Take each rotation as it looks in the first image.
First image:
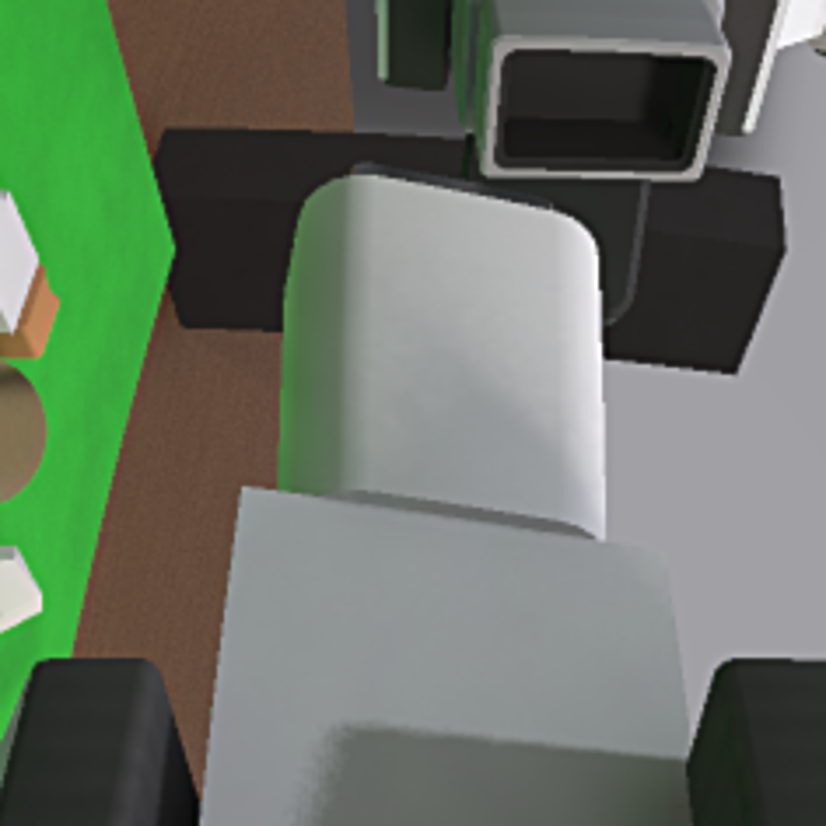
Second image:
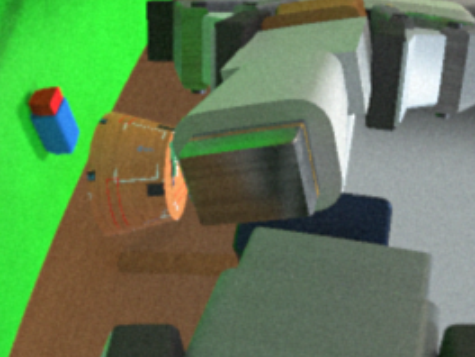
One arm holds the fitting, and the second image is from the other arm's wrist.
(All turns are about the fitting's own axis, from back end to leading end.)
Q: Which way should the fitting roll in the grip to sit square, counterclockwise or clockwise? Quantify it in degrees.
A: Counterclockwise, 13.1°
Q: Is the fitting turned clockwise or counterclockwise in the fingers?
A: Clockwise
